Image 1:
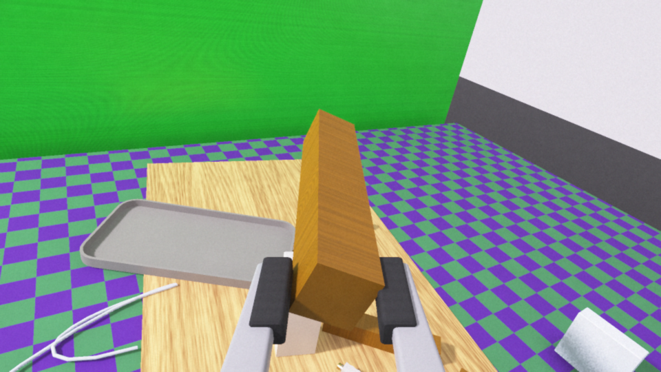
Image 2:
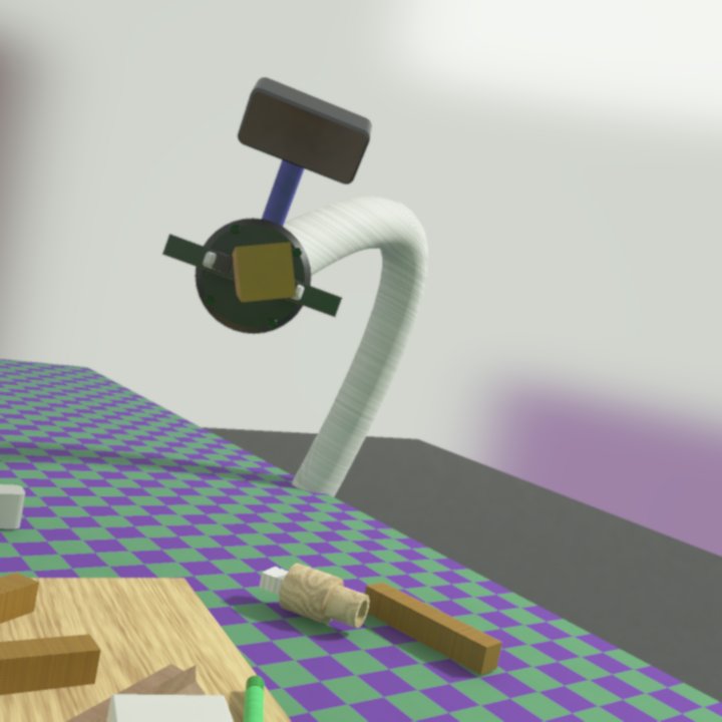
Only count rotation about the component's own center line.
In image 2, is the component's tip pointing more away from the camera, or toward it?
Toward
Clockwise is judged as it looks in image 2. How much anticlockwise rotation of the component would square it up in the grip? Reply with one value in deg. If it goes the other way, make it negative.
-26
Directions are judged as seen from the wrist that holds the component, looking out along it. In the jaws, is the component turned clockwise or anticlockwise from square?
Clockwise
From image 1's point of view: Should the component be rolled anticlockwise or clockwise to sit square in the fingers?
Anticlockwise
